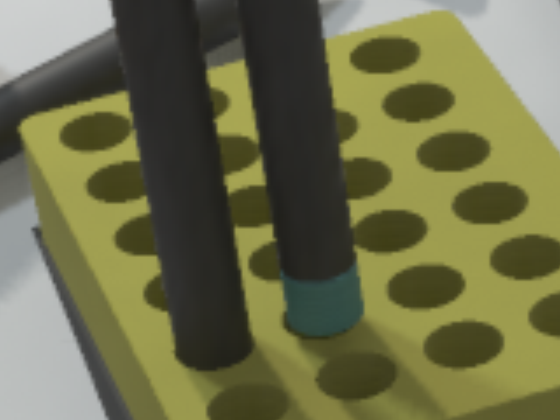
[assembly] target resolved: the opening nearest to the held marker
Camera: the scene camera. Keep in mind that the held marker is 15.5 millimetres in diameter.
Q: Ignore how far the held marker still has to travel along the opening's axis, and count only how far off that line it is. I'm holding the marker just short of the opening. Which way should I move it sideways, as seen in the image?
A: Left.
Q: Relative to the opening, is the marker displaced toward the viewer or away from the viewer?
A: Toward the viewer
